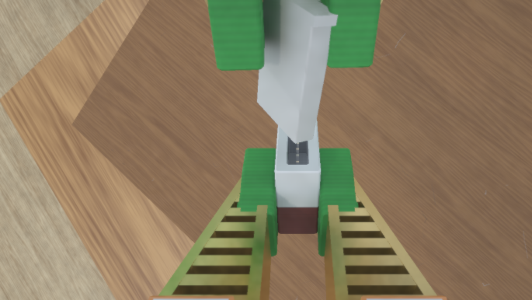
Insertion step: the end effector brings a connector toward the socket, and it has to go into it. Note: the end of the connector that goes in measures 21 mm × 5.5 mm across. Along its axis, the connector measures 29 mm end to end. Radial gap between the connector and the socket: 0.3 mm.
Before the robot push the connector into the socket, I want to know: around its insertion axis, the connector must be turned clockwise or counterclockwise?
Clockwise
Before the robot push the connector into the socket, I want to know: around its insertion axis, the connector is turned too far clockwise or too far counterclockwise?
Too far counterclockwise
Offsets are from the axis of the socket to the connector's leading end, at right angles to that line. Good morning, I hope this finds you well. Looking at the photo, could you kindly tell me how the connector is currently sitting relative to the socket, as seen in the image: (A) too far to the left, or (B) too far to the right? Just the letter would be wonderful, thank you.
A
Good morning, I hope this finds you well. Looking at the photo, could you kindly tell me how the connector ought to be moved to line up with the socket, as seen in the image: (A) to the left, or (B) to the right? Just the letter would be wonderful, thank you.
B
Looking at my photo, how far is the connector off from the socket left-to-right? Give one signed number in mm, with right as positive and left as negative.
-3.8 mm
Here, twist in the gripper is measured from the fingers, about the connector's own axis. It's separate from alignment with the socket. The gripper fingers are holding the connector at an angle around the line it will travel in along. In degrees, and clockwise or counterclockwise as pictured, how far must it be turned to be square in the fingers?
27 degrees, clockwise
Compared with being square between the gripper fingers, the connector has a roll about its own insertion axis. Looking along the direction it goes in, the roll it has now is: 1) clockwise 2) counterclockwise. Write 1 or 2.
2
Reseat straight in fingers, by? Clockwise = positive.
+27°
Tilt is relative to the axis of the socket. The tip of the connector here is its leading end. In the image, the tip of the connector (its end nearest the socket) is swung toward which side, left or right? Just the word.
left
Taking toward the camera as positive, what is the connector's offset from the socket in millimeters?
4.0 mm
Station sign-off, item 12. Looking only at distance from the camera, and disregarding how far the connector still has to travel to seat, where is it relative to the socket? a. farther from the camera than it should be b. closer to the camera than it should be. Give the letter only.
b
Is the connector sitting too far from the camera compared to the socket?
No
